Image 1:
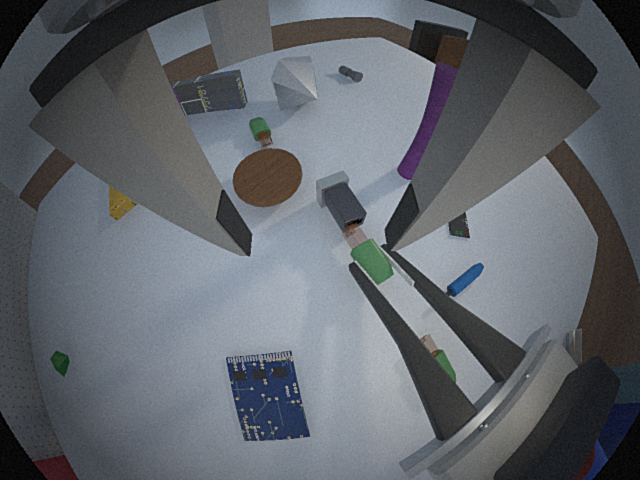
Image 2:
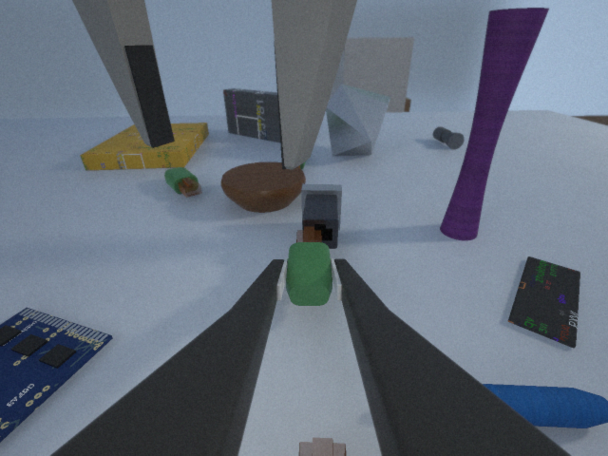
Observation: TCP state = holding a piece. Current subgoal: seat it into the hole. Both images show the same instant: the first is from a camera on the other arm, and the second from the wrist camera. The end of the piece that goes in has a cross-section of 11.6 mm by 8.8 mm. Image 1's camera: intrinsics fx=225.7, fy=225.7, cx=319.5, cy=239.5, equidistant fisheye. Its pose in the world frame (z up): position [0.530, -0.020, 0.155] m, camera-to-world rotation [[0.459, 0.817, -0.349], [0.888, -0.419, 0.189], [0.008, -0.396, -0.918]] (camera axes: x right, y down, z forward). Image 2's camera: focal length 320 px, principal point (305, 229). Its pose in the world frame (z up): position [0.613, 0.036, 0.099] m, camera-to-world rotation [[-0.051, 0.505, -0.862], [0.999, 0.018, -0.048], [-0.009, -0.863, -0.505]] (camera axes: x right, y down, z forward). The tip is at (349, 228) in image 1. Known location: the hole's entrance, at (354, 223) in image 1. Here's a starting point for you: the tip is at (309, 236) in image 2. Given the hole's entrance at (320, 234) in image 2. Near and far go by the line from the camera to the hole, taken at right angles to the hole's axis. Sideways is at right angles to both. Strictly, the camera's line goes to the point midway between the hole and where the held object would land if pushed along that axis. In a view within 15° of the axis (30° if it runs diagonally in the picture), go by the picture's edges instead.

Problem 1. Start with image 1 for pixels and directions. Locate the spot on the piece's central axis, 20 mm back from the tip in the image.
(365, 252)

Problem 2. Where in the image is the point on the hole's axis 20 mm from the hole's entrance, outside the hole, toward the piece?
(369, 247)

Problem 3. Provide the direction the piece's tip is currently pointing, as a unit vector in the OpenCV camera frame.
[-0.50, -0.80, 0.34]

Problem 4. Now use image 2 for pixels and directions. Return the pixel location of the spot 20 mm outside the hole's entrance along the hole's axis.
(319, 257)

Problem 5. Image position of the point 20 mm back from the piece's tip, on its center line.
(309, 259)

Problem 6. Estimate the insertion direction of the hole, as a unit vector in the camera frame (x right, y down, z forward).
[0.06, -0.50, 0.86]

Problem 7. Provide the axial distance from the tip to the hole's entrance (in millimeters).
2

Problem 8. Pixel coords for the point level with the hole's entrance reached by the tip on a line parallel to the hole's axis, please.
(309, 234)

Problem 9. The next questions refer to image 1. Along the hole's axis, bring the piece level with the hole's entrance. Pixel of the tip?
(348, 226)

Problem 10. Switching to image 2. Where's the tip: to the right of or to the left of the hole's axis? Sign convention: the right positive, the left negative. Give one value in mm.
-5

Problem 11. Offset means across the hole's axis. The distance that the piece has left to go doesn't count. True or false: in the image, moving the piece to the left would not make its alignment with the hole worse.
False

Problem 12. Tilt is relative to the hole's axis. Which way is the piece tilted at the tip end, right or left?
Left

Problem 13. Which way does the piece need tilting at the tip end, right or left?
Right

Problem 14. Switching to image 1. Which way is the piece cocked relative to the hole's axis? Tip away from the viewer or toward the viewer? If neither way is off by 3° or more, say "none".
none

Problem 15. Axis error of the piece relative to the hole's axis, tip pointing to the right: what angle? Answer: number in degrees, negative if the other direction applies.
-3.0

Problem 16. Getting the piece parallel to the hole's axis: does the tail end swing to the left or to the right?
Left
